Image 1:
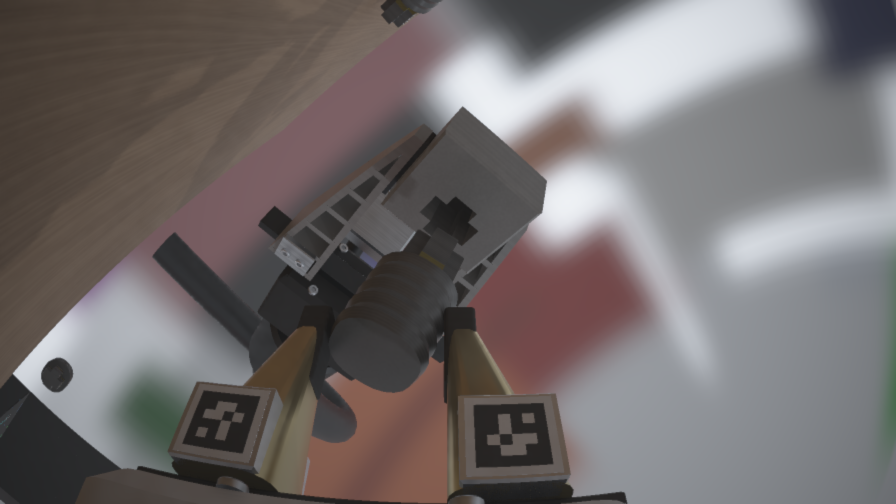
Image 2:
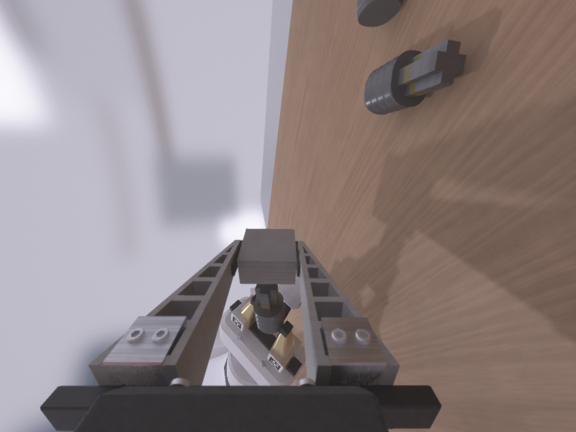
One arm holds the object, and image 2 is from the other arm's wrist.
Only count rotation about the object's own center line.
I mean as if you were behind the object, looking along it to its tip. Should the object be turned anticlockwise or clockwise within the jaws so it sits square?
Anticlockwise
